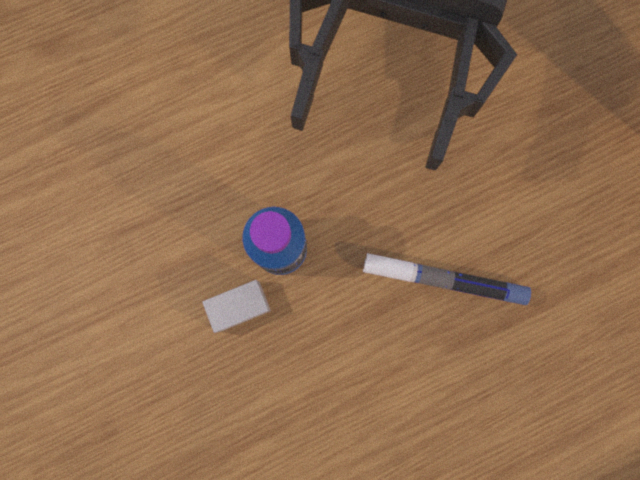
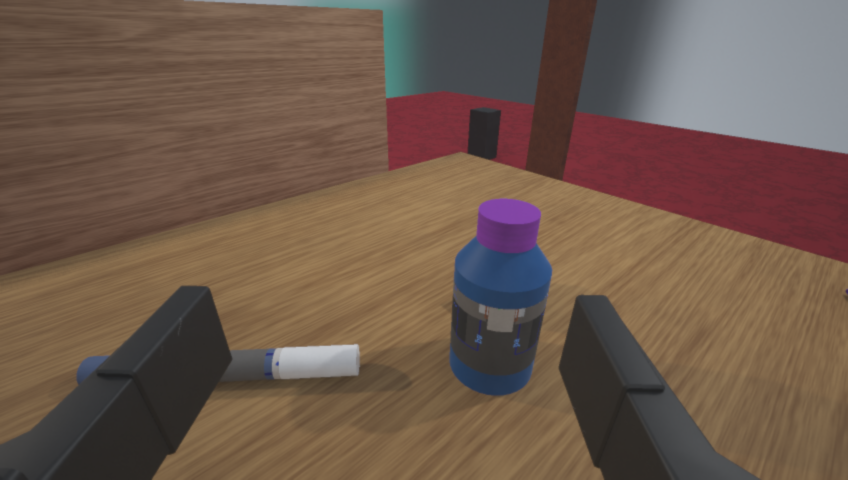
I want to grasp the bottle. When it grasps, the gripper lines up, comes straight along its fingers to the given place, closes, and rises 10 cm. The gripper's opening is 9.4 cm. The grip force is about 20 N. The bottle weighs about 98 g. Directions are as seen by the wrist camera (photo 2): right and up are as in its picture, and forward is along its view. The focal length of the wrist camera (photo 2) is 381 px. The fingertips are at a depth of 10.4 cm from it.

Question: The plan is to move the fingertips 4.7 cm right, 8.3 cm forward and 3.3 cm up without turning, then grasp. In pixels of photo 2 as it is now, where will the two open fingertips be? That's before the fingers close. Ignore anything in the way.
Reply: (407, 219) and (599, 223)

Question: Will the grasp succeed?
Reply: Yes

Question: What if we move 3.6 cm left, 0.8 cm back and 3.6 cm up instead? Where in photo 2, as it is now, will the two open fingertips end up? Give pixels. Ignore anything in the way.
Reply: (68, 189) and (435, 195)

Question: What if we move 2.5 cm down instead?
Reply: (222, 416) and (566, 426)

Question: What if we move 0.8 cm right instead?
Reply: (253, 325) and (597, 333)

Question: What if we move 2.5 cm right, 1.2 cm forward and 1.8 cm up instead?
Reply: (325, 257) and (633, 264)

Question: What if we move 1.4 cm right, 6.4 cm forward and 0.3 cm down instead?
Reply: (329, 299) and (542, 304)

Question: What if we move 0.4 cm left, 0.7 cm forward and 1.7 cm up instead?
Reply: (221, 260) and (541, 267)

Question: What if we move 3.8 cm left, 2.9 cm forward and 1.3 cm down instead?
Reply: (160, 344) and (426, 351)

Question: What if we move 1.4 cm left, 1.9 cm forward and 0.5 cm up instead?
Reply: (210, 297) and (500, 304)
